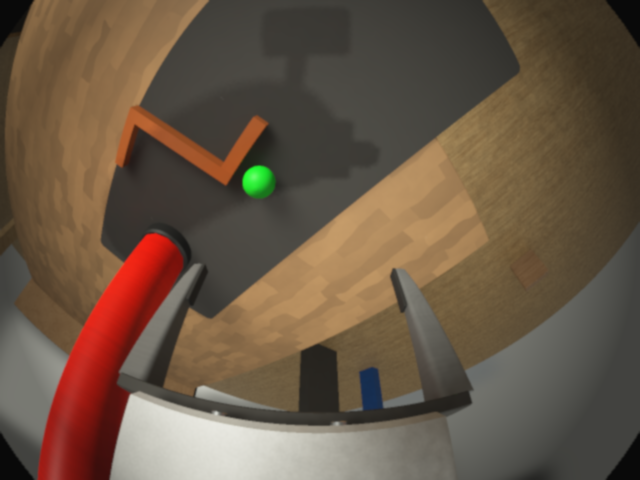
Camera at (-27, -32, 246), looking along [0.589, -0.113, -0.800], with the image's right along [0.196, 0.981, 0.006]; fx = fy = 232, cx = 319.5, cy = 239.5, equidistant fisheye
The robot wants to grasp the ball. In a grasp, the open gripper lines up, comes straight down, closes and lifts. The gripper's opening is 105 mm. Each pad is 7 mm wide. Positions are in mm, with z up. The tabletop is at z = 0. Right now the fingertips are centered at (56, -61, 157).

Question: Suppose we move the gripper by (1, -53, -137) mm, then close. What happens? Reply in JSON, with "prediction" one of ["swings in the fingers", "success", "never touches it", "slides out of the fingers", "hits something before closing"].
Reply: {"prediction": "success"}

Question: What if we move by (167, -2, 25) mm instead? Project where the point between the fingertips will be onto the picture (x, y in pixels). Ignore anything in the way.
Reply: (337, 396)

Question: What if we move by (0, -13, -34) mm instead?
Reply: (280, 237)

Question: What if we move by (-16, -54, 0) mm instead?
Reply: (199, 262)

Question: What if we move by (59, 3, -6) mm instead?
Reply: (322, 320)
